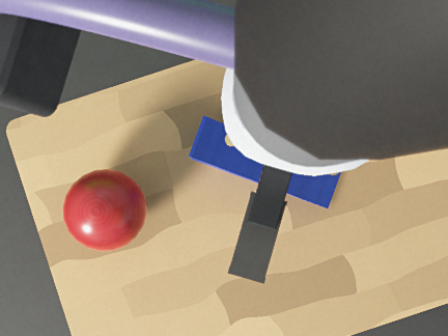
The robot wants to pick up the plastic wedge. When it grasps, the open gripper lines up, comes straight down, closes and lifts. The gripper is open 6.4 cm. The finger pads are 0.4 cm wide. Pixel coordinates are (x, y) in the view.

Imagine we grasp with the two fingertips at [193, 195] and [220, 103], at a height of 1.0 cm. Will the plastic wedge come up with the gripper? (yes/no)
yes
